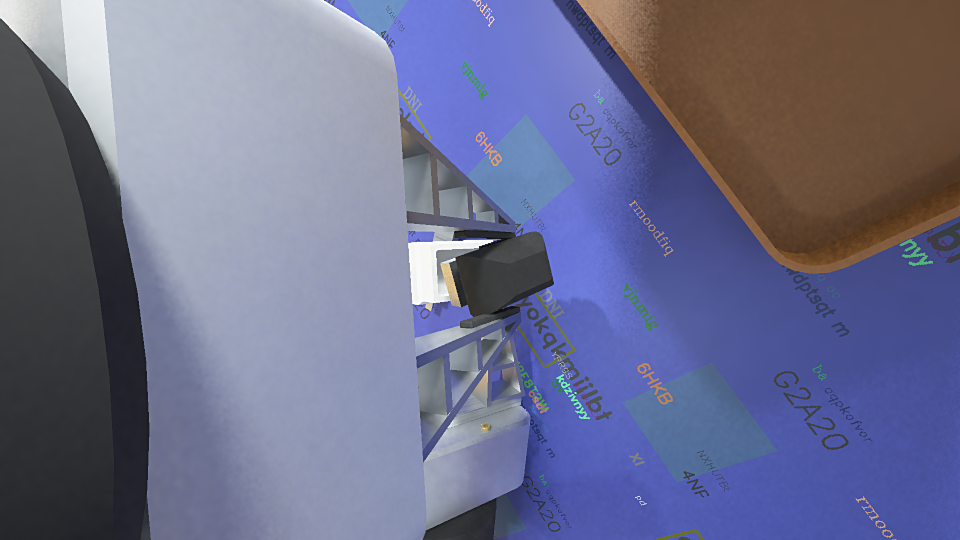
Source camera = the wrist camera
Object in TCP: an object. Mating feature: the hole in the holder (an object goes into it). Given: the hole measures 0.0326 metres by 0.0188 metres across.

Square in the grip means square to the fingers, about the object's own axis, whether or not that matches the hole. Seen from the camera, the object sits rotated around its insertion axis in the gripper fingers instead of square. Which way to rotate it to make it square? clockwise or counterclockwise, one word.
clockwise
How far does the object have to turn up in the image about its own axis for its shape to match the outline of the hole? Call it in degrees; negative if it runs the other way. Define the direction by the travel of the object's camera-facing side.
13
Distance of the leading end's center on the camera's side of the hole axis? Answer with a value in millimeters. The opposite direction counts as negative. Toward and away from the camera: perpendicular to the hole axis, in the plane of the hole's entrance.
4.1
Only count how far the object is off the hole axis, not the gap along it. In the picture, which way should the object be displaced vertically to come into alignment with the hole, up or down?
Up
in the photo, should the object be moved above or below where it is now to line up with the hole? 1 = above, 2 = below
1
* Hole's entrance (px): (471, 270)
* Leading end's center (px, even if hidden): (471, 272)
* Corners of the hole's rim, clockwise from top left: (435, 249), (501, 246), (503, 289), (438, 296)
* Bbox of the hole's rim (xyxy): [435, 246, 503, 296]
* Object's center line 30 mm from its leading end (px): (519, 272)
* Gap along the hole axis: 6.3 mm
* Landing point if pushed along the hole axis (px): (463, 272)
